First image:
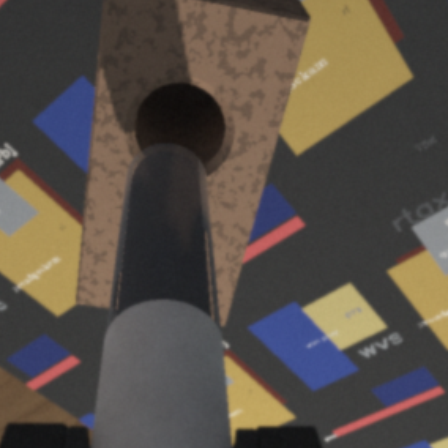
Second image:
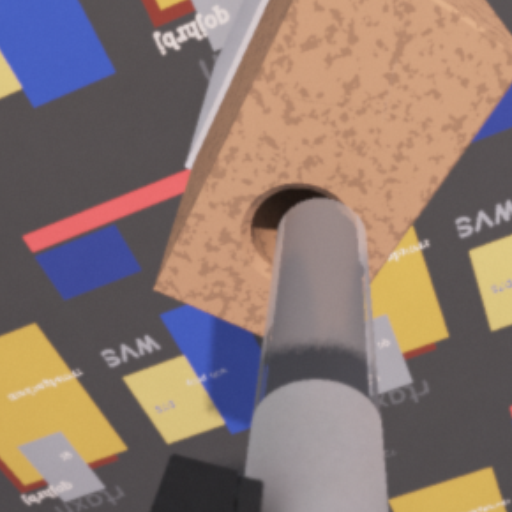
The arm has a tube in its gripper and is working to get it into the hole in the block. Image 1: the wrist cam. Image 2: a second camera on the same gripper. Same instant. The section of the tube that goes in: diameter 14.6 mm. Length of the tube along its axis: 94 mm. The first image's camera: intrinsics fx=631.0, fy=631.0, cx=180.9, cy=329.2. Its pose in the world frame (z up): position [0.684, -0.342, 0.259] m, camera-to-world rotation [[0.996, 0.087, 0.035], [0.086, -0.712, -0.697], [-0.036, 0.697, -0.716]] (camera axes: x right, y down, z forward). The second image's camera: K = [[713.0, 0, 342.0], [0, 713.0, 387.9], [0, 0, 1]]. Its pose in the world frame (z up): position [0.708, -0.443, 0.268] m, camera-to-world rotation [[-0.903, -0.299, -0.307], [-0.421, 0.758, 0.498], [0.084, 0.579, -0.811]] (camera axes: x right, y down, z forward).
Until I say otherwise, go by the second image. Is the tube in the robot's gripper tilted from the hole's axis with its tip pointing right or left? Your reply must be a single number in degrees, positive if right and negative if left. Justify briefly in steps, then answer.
Tip at [321, 237]
50 mm back along its center line: [316, 453]
If it were straight, that would be at [325, 462]
The difference has a component of 9.2 px left
At about 9.13 px/mm, that's 9.2 / 9.13 = 1.0 mm
Its tail end leans asin(1.0 / 50) = 1° that way, so its tip points right
So: 1
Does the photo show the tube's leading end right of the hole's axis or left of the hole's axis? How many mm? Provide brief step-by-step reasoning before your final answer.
Tip at [321, 237], hole at [298, 237]
Gap along the axis ≈ 8.3 mm
Pushed straight in, it lands at [321, 214]
Its miss has a component of 22.1 px right
Scale that way ≈ 5.75 px/mm
Offset = 22.1 / 5.75 = 3.8 mm
So: right, 3.8 mm
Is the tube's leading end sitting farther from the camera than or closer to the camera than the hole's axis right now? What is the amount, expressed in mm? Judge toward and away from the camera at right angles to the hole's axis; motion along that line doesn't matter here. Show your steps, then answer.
The second image: tip at [321, 237], hole at [298, 237]
The first image: tip at [166, 179], hole at [179, 132]
Let g be the gap along the axis, d the offset away from the second image's camera, and s the offset to the right in the second image
s ≈ 3.8 mm
In the second image it looks -0.1 mm out along the axis: 0.48 g + 0.87 d - 0.03 s = -0.1
In the first image it looks 8.3 mm out along the axis: 0.36 g - 0.87 d + 0.33 s = 8.3
Solving: g = 8.4 mm, d = -4.6 mm
So: closer, 4.6 mm
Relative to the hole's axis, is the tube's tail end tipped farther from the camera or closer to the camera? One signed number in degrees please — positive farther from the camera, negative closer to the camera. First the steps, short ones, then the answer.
Tip at [321, 237]
50 mm back along its center line: [316, 453]
If it were straight, that would be at [325, 462]
The difference has a component of 8.6 px closer to the camera
At about 6.32 px/mm, that's 8.6 / 6.32 = 1.4 mm
Its tail end leans asin(1.4 / 50) = 2° that way, so its tip points farther from the camera
So: -2
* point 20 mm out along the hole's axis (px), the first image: [177, 178]
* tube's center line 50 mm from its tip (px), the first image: [163, 367]
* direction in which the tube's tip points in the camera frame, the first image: [-0.01, -0.63, 0.77]
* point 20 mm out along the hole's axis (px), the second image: [296, 301]
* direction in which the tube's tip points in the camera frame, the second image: [-0.01, -0.63, 0.77]
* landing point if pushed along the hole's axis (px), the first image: [168, 161]
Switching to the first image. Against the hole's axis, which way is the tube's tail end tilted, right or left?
right
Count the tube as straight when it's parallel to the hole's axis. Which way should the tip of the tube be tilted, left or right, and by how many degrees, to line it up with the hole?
Right, 2 degrees
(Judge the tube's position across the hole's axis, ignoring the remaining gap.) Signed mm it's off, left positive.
1.8 mm
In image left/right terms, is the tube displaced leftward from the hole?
Yes
